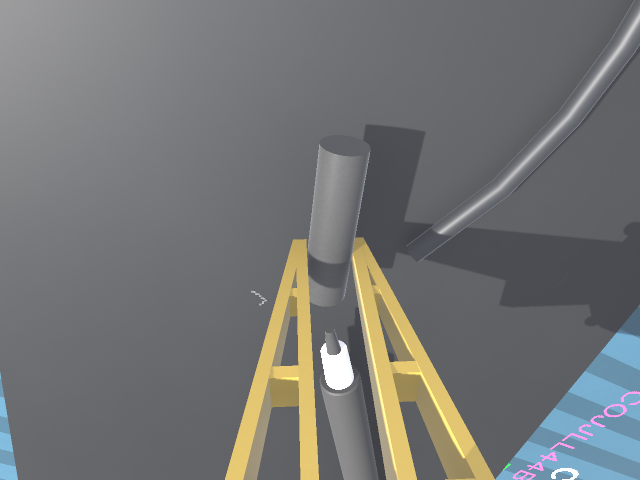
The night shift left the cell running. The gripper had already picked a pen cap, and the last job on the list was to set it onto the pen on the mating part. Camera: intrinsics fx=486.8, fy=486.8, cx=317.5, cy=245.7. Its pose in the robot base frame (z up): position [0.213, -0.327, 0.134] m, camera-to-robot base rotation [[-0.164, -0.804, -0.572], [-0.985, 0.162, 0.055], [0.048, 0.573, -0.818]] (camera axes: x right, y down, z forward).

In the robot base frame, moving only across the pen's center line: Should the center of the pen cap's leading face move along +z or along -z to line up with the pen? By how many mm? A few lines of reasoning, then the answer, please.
Move right ≈ -0.7 mm, along [0.00, -1.00, -0.08]
Move farther from the camera ≈ 4.2 mm, along [0.00, 0.08, -1.00]
z: -0.7 × -0.08 + 4.2 × -1.0 = -4.1 mm
Answer: -z, 4.1 mm
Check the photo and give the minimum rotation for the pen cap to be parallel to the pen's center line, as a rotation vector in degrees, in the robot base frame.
[0, 0, 15]
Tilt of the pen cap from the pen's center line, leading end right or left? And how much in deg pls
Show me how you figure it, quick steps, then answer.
Leading end at (323, 293)
30 mm back along its center line: (335, 210)
If it were straight, that would be at (306, 211)
The difference has a component of 28.7 px right
At about 3.63 px/mm, that's 28.7 / 3.63 = 7.9 mm
Its rear end leans asin(7.9 / 30) = 15° that way, so its leading end points left
Answer: left, 15°
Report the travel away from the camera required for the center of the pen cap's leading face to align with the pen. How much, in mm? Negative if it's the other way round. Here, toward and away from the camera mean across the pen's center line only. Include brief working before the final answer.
Leading end at (323, 293), pen at (329, 329)
Gap along the axis ≈ 20.2 mm
Pushed straight on, it lands at (333, 338)
Its miss has a component of 9.1 px closer to the camera
Scale that way ≈ 2.14 px/mm
Offset = 9.1 / 2.14 = 4.3 mm
Answer: 4.3
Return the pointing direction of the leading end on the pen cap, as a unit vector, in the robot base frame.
[-0.96, 0.26, 0.00]
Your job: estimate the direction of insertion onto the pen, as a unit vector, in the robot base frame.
[-1.00, 0.00, 0.00]
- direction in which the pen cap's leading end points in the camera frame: [-0.10, 0.82, 0.57]
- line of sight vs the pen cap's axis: 50°
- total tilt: 15°
